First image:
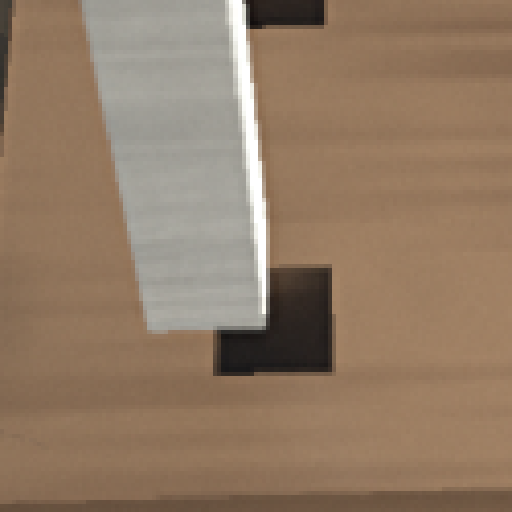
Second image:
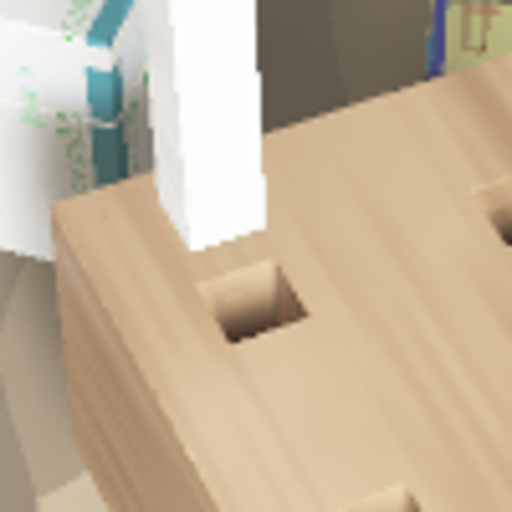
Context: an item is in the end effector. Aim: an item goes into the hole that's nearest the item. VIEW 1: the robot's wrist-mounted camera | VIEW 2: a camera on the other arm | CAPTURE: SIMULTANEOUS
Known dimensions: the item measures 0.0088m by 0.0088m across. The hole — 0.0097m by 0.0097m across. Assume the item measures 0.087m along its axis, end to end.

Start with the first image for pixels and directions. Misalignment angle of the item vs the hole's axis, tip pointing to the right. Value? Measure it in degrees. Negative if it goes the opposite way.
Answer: 2

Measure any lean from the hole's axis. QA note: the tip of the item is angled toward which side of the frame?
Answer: Right

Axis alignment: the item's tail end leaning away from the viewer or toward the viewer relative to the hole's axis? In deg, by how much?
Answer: 0°

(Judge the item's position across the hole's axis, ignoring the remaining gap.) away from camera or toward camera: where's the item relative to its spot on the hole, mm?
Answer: toward camera, 2.3 mm

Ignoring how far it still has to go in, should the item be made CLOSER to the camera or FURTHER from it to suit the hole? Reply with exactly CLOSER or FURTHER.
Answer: FURTHER

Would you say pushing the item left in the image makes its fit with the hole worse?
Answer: Yes

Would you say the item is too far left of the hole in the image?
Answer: Yes
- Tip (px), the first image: (208, 280)
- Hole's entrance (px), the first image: (272, 319)
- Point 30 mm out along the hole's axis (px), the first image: (266, 104)
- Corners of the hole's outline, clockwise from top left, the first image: (213, 268), (331, 266), (334, 372), (212, 375)
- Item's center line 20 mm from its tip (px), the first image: (185, 130)
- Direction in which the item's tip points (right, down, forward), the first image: [0.01, 0.62, 0.79]
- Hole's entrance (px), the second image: (252, 301)
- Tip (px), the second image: (211, 215)
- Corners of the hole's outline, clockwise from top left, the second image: (194, 285), (274, 257), (310, 316), (230, 345)
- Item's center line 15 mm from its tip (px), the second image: (205, 116)
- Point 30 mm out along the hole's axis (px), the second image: (247, 114)
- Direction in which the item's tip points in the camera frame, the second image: [-0.06, 0.69, 0.72]
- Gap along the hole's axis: 10.8 mm
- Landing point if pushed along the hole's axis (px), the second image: (214, 279)
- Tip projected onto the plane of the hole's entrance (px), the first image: (214, 349)
